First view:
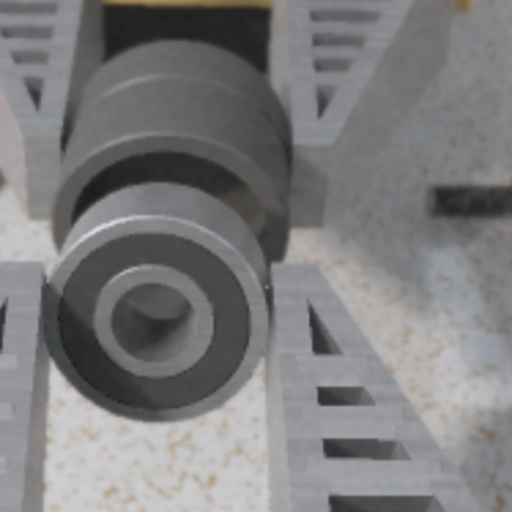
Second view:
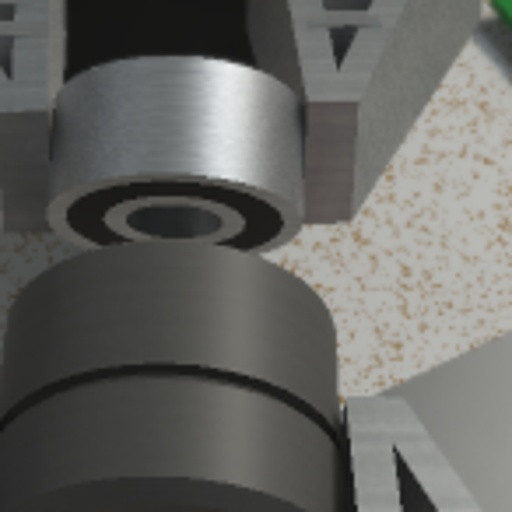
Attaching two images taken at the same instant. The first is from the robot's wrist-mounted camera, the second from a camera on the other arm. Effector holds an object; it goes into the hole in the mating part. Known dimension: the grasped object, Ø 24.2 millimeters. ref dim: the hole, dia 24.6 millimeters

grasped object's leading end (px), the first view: [162, 282]
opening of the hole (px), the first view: [169, 233]
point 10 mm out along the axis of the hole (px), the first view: [163, 285]
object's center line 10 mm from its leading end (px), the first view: [155, 317]
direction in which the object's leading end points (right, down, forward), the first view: [0.09, -0.27, 0.96]
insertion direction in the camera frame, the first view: [0.08, -0.56, 0.83]
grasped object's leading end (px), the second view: [174, 222]
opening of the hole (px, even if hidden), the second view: [170, 337]
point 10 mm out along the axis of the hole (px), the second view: [173, 250]
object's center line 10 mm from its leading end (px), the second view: [178, 124]
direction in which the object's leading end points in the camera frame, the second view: [-0.04, 0.94, -0.34]
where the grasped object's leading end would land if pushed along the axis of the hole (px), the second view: [171, 325]
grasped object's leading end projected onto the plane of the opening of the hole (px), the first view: [169, 220]

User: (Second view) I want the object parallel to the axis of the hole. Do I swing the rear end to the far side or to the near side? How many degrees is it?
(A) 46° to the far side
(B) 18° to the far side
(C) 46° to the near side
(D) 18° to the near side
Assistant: B

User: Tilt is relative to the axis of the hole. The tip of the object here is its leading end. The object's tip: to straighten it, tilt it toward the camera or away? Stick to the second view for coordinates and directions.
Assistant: Toward, by 18°.

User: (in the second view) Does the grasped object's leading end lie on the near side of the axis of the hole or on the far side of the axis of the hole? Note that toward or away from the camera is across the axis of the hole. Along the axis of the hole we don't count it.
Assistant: near side

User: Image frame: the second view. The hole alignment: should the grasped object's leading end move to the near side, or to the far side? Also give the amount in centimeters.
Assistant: far side, 0.20 cm

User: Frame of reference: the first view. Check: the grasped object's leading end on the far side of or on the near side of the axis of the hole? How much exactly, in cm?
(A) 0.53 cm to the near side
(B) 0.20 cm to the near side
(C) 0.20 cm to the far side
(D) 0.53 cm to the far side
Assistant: B

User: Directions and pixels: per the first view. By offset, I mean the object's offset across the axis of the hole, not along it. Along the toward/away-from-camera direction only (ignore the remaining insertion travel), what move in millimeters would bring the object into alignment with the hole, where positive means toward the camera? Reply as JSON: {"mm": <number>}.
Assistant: {"mm": -2.0}
